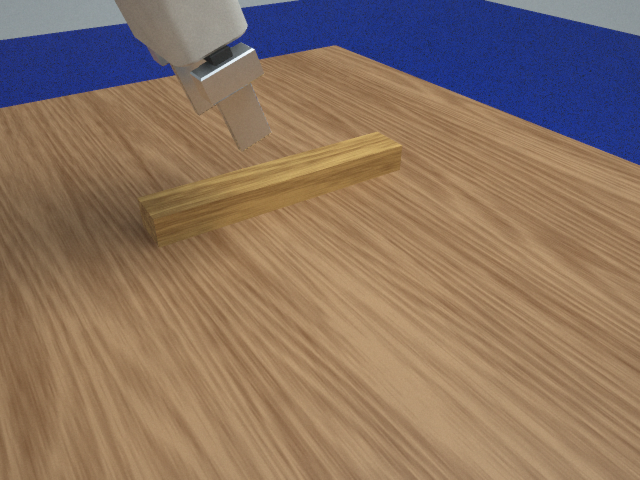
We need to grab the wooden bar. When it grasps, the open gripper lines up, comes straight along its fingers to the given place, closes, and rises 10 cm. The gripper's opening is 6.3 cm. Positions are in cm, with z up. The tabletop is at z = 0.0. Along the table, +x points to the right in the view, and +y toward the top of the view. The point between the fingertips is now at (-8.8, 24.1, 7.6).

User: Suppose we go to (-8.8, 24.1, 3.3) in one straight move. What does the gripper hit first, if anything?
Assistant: Nothing
